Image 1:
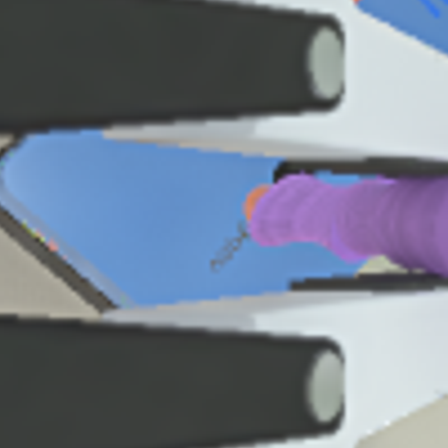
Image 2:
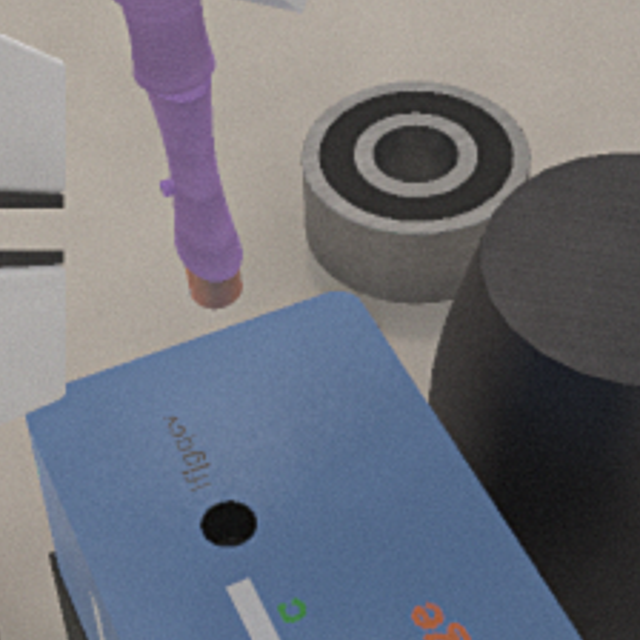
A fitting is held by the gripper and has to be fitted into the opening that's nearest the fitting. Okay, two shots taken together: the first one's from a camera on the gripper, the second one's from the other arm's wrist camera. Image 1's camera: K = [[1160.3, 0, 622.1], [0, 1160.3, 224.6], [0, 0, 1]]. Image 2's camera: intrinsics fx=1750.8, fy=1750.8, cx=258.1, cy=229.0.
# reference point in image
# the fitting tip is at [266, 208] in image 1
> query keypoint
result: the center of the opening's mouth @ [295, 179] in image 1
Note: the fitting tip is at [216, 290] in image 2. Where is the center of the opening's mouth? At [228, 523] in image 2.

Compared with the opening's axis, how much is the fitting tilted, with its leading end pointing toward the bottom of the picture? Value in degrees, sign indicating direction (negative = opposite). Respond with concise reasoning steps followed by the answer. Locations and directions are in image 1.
Leading end at [266, 208]
50 mm back along its center line: [433, 223]
If it were straight, that would be at [407, 203]
The difference has a component of 20.7 px toward the bottom of the picture
At about 10.08 px/mm, that's 20.7 / 10.08 = 2.1 mm
Its back end leans asin(2.1 / 50) = 2° that way, so its leading end points toward the top of the picture
Answer: -2
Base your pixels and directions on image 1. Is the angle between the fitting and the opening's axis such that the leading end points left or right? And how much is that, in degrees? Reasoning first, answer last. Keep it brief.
Leading end at [266, 208]
50 mm back along its center line: [433, 223]
If it were straight, that would be at [407, 203]
The difference has a component of 26.2 px right
At about 9.45 px/mm, that's 26.2 / 9.45 = 2.8 mm
Its back end leans asin(2.8 / 50) = 3° that way, so its leading end points left
Answer: Left, 3 degrees
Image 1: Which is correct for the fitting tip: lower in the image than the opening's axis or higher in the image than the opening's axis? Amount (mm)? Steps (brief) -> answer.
Leading end at [266, 208], opening at [295, 179]
Gap along the axis ≈ 28.0 mm
Pushed straight in, it lands at [216, 210]
Its miss has a component of 31.8 px toward the bottom of the picture
Scale that way ≈ 6.32 px/mm
Offset = 31.8 / 6.32 = 5.0 mm
Answer: Lower, 5.0 mm
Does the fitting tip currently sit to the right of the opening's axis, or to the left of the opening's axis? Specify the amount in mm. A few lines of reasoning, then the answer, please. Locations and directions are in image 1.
Leading end at [266, 208], opening at [295, 179]
Gap along the axis ≈ 28.0 mm
Pushed straight in, it lands at [216, 210]
Its miss has a component of 78.3 px left
Scale that way ≈ 6.41 px/mm
Offset = 78.3 / 6.41 = 12.2 mm
Answer: Left, 12.2 mm
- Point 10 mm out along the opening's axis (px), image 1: [314, 177]
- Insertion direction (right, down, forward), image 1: [-0.54, 0.00, 0.84]
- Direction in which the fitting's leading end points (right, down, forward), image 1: [-0.58, -0.04, 0.81]
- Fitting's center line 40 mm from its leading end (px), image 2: [167, 30]
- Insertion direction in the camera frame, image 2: [0.05, 0.71, 0.70]
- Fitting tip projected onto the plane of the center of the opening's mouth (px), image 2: [230, 439]
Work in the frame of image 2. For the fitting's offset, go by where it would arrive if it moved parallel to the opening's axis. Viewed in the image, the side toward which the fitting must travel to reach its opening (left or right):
Left
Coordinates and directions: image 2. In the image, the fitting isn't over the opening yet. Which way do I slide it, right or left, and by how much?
Left, 1.3 mm
